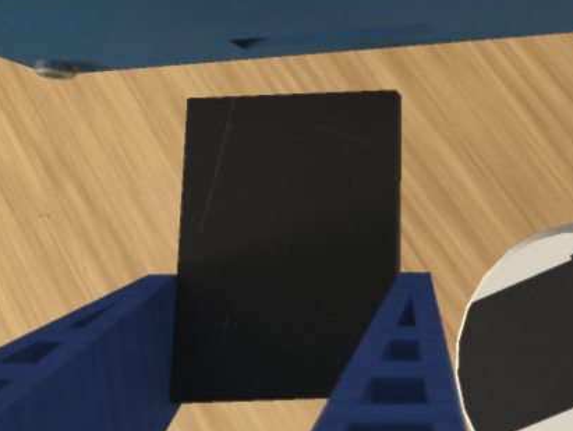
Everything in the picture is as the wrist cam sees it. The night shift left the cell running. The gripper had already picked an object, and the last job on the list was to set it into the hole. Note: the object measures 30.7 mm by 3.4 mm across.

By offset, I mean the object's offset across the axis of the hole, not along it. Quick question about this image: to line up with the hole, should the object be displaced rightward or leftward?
It should be displaced rightward.

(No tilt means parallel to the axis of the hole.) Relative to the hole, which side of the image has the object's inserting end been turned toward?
Left

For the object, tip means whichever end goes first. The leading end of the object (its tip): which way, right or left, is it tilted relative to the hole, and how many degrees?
Left, 2°

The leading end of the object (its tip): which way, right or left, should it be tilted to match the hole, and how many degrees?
Right, 2°
